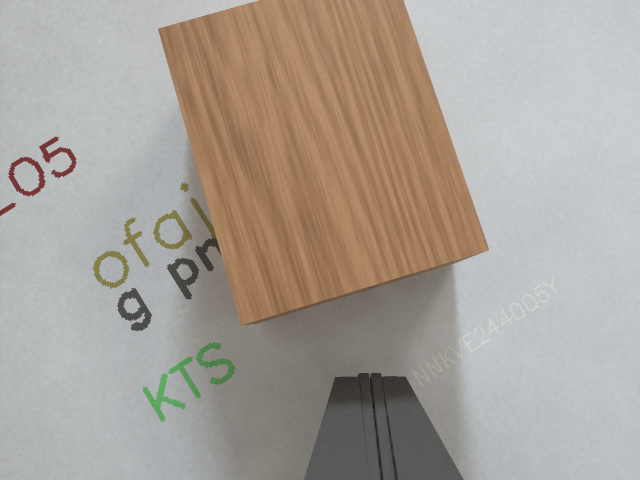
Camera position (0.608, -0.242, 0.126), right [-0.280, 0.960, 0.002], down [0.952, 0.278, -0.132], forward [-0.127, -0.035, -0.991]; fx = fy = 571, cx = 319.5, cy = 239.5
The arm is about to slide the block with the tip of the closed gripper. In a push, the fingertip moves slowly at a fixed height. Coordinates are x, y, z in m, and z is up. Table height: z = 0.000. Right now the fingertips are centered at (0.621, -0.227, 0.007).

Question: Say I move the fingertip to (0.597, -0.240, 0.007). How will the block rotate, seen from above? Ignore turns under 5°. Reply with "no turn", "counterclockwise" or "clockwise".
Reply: no turn

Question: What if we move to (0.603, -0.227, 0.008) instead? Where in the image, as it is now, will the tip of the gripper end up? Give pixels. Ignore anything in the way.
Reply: (392, 310)
